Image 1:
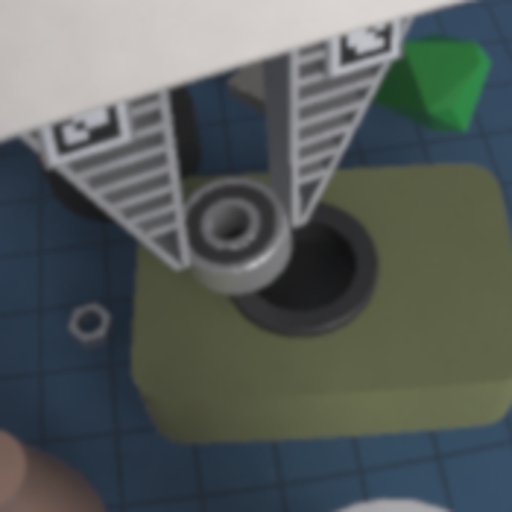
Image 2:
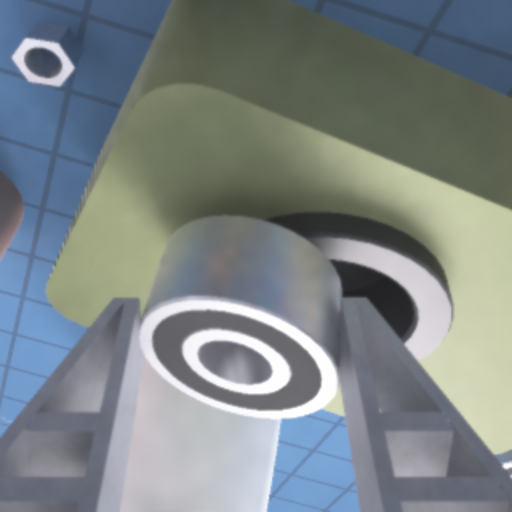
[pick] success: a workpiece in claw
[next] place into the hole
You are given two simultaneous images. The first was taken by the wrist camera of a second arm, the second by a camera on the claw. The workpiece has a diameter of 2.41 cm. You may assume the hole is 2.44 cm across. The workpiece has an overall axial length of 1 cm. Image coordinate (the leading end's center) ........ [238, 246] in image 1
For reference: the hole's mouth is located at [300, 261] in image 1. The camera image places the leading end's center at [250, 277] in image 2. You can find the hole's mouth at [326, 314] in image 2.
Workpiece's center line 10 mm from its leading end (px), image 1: [230, 223]
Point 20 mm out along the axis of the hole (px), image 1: [298, 210]
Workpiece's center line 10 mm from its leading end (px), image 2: [234, 362]
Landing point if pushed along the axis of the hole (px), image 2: [250, 266]
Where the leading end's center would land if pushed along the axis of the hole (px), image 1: [238, 249]
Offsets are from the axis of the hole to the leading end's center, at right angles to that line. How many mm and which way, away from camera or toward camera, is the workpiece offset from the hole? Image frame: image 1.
5 mm away from the camera.
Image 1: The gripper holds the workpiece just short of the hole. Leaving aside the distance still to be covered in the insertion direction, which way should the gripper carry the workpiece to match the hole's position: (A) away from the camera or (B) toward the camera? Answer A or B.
B
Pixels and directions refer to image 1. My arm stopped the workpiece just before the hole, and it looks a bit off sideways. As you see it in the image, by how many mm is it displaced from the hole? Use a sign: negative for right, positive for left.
+14 mm
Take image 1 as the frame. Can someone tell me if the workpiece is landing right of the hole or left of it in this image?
It's landing left of it.
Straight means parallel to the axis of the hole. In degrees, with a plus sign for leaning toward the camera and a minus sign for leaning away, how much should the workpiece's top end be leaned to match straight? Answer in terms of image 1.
-2°
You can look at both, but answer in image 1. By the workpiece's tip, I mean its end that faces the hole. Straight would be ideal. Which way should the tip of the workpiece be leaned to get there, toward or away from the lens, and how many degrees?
Toward the lens, 2°
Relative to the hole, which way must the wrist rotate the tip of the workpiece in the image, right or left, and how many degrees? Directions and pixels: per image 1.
Left, 5 degrees
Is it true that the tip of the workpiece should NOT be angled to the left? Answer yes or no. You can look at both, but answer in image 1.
no
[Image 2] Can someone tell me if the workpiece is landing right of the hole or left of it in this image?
It's landing left of it.
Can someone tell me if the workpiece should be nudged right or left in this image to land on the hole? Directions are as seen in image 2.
It should be nudged right.
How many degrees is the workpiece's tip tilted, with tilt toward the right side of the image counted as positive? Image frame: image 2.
6°
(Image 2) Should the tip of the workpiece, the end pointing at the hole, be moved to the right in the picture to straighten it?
No
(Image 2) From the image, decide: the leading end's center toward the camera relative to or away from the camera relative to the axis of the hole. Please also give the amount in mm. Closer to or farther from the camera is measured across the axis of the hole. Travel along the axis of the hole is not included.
Toward, 10 mm
